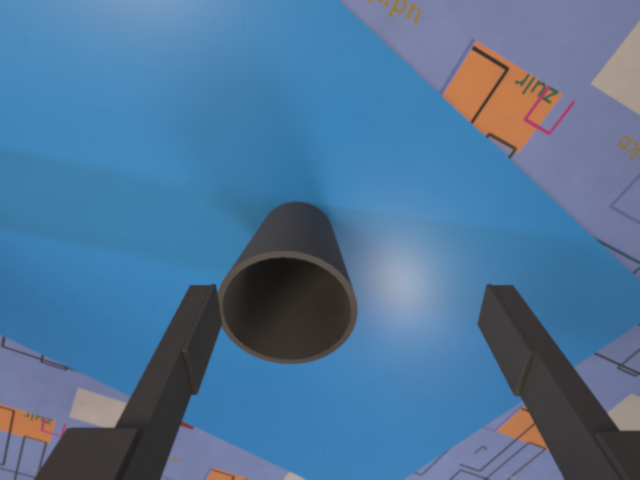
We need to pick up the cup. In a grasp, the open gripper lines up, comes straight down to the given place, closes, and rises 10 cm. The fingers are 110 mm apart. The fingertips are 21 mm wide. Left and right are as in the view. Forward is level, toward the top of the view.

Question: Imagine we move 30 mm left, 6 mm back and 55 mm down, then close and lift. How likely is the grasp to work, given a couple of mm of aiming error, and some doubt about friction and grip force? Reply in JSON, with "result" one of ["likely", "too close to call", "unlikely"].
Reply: {"result": "too close to call"}

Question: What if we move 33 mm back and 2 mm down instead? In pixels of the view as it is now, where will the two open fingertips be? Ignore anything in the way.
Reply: (228, 358) and (466, 359)

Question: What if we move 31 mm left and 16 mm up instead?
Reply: (131, 328) and (415, 329)

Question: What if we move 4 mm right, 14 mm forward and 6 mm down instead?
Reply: (229, 269) and (493, 269)

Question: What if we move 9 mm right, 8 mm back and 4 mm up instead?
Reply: (240, 325) and (502, 325)
